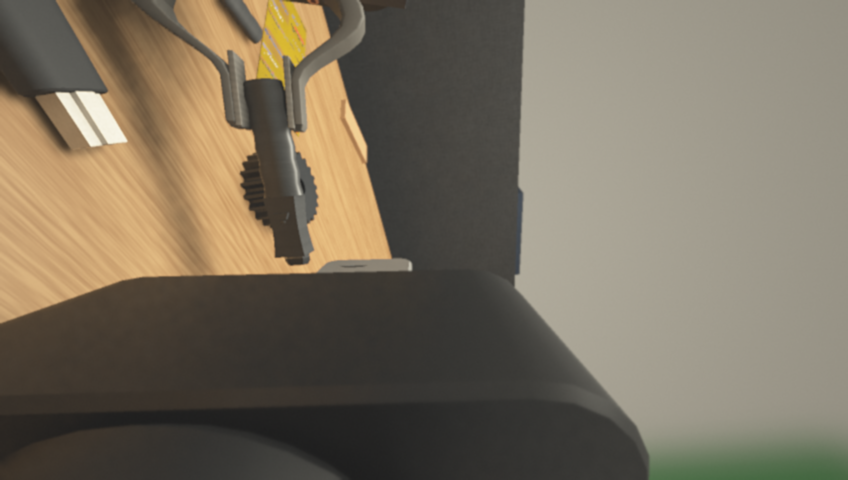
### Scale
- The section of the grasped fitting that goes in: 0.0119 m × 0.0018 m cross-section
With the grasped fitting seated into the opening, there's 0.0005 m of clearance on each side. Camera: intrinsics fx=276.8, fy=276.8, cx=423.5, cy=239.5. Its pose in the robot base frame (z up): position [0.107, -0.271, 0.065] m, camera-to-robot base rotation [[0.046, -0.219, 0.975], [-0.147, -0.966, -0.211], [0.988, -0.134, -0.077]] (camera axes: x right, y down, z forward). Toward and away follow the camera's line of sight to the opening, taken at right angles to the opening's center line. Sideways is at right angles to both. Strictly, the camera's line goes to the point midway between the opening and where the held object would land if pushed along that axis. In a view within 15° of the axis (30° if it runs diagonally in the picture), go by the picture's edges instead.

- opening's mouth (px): [353, 266]
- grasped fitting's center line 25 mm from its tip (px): [287, 210]
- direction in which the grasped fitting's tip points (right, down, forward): [0.08, 0.97, 0.22]
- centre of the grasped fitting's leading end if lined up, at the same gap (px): [353, 259]
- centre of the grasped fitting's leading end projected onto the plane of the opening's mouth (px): [298, 271]
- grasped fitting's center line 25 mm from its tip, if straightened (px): [290, 210]
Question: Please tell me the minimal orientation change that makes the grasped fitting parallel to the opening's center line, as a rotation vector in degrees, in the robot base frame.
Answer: [4, 0, 0]
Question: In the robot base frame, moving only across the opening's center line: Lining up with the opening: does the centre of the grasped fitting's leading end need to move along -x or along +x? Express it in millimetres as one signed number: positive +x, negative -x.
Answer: 8.2
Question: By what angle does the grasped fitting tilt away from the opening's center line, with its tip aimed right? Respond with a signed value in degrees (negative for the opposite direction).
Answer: 3
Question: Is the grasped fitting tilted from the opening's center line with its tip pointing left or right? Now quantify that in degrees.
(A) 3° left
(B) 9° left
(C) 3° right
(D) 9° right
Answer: C
